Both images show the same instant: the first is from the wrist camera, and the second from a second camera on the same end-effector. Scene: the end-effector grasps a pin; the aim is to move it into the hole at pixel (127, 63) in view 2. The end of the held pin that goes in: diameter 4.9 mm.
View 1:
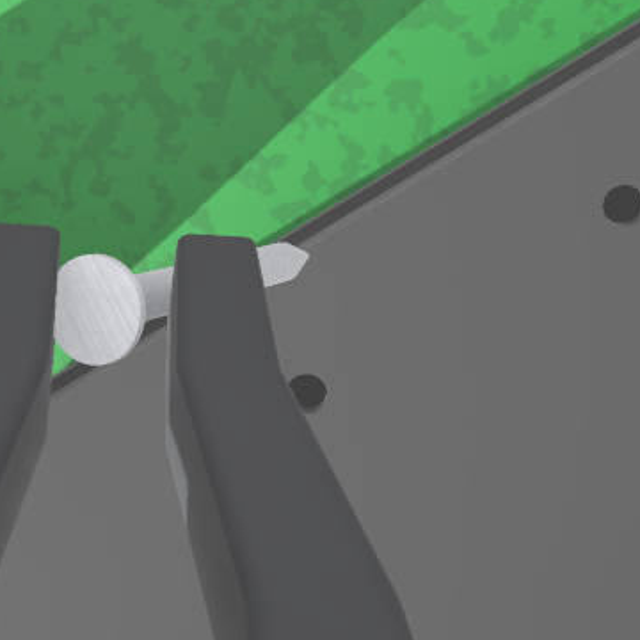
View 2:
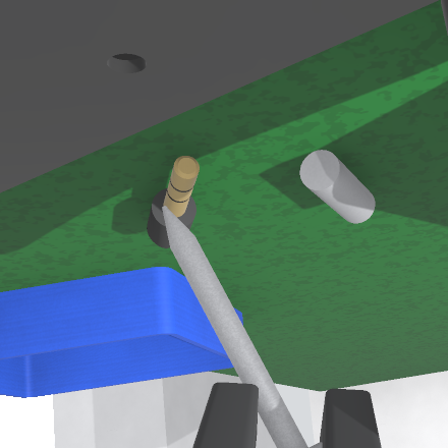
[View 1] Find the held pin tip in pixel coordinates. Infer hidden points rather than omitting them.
(306, 255)
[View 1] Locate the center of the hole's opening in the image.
(306, 393)
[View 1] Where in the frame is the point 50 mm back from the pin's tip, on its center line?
(103, 307)
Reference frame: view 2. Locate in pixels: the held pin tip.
(163, 206)
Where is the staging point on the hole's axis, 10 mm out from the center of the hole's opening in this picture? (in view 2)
(131, 122)
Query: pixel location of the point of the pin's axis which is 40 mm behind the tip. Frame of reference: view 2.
(267, 401)
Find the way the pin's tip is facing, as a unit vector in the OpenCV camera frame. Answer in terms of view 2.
[-0.48, -0.87, 0.07]
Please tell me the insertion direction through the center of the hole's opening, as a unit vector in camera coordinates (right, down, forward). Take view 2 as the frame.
[-0.13, -0.97, 0.22]
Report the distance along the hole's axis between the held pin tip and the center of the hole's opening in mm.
15.1 mm
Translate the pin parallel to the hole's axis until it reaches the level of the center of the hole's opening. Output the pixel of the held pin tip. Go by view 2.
(158, 130)
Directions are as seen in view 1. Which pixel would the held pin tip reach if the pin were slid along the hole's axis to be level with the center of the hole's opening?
(310, 230)
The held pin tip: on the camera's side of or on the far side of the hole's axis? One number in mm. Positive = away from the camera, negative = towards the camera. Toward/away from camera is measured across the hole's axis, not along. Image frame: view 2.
23.6
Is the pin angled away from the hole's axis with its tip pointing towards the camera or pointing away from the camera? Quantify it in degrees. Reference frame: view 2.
Towards, 2 deg
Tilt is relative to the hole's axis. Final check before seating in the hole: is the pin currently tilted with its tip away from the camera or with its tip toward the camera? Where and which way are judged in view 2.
It is tilted with its tip 2° toward the camera.
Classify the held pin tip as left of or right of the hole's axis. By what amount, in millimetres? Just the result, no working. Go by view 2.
Right, 4.3 mm
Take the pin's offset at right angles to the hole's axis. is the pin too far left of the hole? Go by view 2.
no
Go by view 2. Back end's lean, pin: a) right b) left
a
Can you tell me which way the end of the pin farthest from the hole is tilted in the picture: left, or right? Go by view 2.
Right
